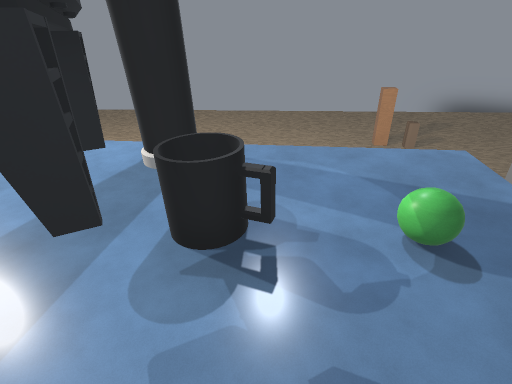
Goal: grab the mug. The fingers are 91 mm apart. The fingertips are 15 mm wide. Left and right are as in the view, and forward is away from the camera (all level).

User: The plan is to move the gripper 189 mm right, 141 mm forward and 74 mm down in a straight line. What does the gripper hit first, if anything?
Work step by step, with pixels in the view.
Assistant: Path of the gripper's tip: (87, 177) to (358, 178)
Height above the table: 99 mm to 25 mm
After 105 mm, a finger hits the mug at (239, 142).
Answer: The mug
